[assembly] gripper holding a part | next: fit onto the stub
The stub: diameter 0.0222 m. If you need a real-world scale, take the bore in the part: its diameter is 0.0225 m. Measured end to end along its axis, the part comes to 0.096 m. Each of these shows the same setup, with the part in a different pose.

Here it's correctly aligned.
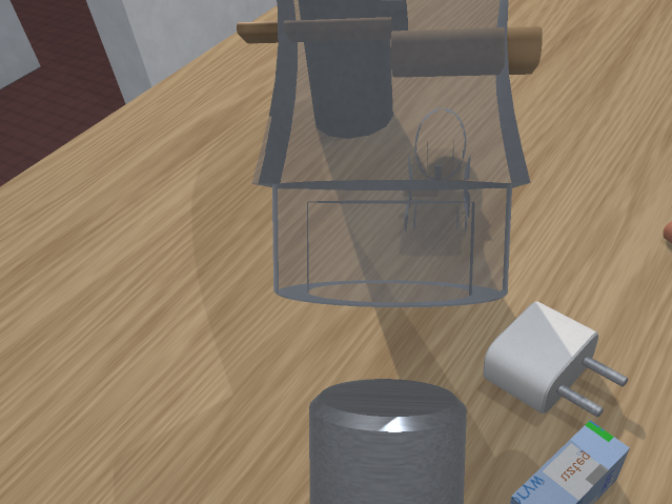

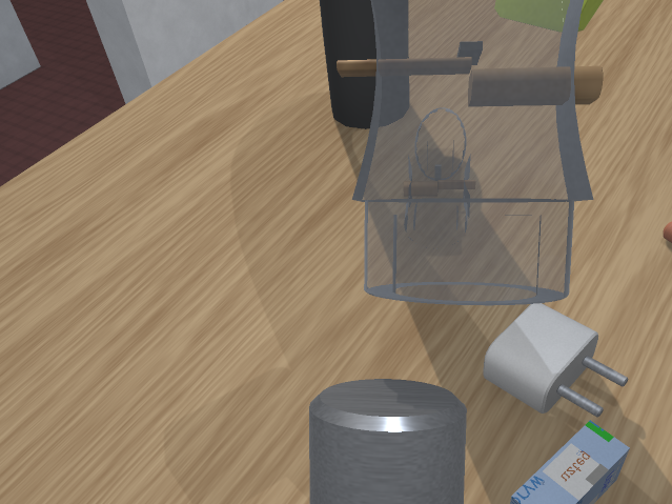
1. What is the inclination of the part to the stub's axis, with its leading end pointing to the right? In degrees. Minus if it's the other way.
0.0
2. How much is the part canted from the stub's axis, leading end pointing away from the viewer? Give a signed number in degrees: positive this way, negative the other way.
0.0
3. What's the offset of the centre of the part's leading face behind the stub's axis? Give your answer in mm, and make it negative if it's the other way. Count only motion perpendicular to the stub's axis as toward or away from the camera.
15.2
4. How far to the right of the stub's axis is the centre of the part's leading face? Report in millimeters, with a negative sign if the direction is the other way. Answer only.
10.9
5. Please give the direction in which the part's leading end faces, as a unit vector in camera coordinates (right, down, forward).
[0.00, 0.99, 0.15]

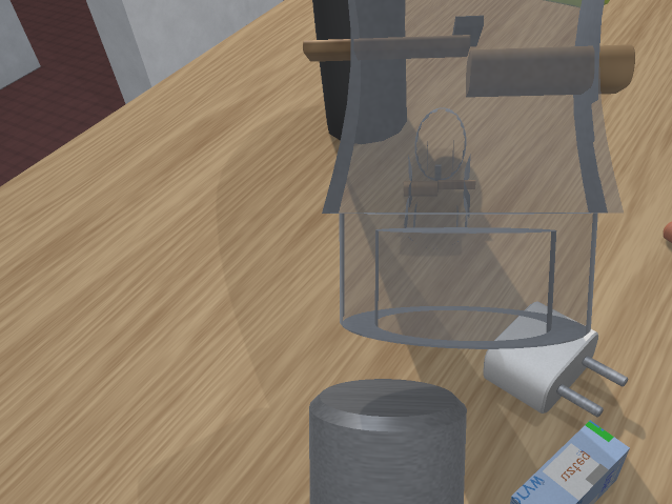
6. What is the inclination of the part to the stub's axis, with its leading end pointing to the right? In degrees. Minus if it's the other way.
0.2
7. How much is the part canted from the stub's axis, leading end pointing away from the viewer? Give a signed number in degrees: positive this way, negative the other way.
0.6
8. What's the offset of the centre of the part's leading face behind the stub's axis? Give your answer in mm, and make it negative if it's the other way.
-4.2
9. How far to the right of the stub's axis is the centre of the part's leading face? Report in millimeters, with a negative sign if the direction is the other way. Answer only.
9.7
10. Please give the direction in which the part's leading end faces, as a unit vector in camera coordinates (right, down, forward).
[0.00, 0.99, 0.16]

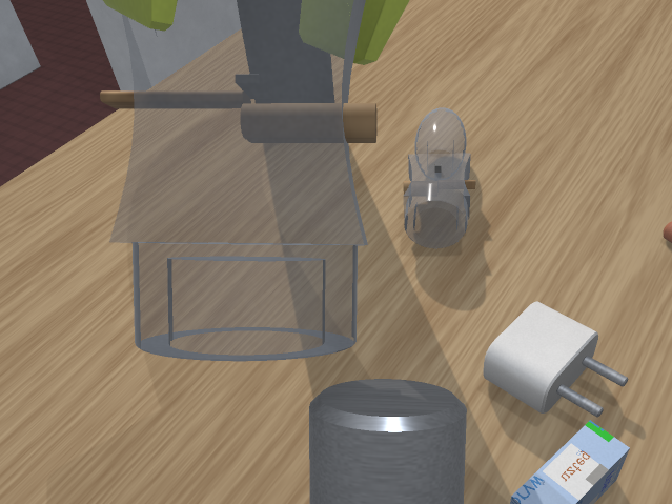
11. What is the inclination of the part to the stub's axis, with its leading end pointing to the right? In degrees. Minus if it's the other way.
-0.6
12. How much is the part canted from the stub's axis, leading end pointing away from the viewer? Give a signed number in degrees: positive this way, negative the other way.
-2.2
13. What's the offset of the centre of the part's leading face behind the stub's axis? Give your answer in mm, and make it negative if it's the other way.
5.2
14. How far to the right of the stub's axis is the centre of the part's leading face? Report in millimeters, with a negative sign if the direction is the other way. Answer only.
-20.0
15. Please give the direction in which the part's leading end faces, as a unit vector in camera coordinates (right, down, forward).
[-0.01, 0.99, 0.12]

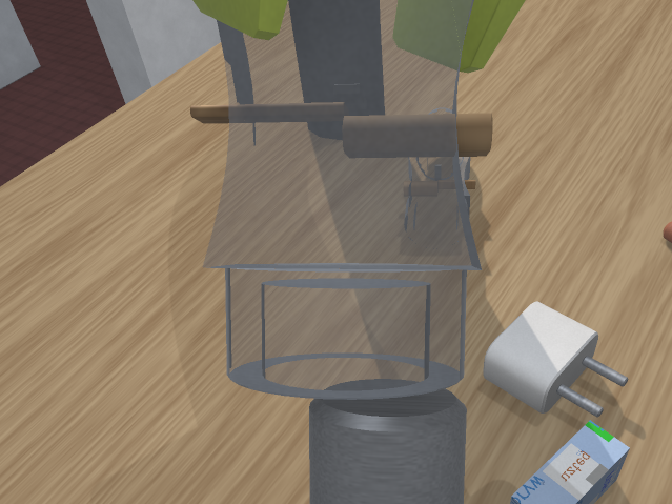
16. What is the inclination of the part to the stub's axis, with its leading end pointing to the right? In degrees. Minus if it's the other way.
0.1
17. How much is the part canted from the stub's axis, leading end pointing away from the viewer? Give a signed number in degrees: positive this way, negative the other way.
-2.5
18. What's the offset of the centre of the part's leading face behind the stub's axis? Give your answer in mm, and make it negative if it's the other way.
-3.4
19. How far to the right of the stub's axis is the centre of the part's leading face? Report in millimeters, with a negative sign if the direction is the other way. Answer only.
-5.9
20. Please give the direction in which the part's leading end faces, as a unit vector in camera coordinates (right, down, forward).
[0.00, 0.99, 0.11]

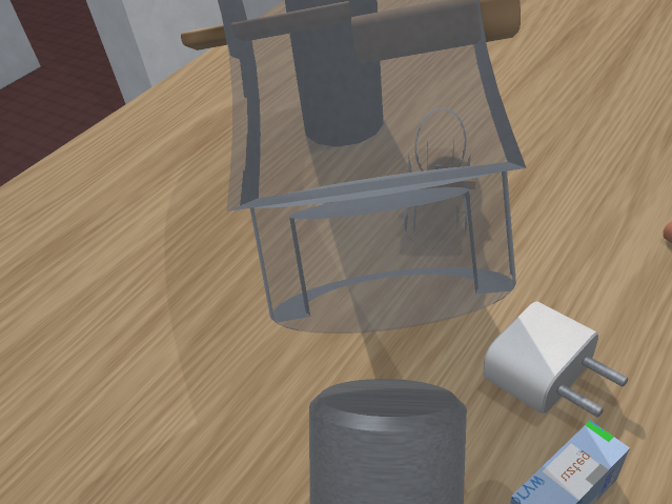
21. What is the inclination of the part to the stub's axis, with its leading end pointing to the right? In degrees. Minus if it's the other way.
8.3
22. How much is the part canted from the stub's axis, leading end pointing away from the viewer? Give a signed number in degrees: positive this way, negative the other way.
6.8
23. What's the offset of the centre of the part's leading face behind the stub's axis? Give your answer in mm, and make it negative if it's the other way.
-5.2
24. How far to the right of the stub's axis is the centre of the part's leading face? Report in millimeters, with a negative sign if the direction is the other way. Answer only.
0.2
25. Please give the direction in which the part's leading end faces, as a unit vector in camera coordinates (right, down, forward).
[0.15, 0.96, 0.26]

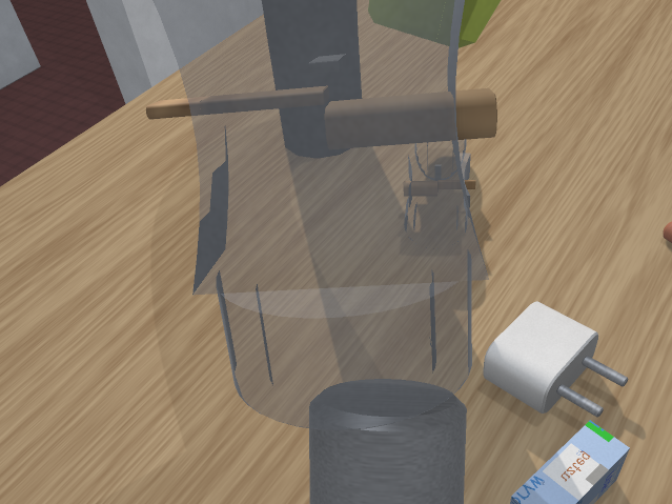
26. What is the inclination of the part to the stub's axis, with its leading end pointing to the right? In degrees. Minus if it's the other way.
4.6
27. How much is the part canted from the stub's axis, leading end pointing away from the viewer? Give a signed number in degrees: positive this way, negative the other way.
16.6
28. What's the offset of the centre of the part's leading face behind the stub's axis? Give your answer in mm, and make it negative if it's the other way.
-3.9
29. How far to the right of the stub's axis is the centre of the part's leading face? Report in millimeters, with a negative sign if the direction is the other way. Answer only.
-4.9
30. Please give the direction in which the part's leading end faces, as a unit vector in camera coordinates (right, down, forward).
[0.09, 0.90, 0.42]

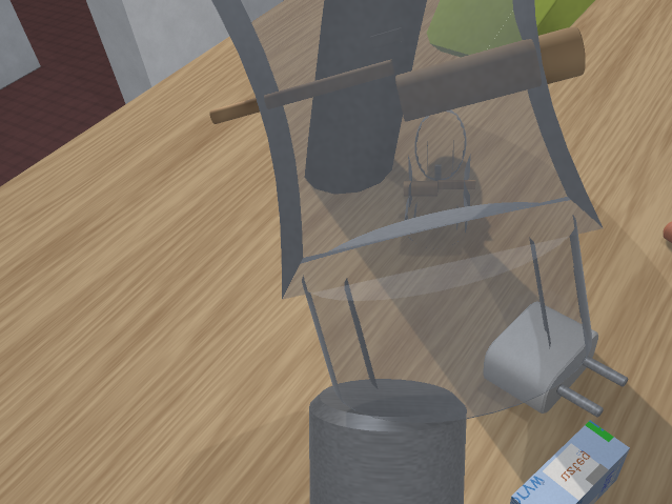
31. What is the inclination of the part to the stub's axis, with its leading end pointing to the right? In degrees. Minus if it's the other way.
13.4
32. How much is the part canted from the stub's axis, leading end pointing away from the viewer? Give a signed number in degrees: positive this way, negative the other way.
13.5
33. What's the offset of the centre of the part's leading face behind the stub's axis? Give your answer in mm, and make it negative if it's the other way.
-9.1
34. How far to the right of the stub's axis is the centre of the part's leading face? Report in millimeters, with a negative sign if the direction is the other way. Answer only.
8.9
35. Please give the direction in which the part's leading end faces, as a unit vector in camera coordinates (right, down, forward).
[0.26, 0.90, 0.34]
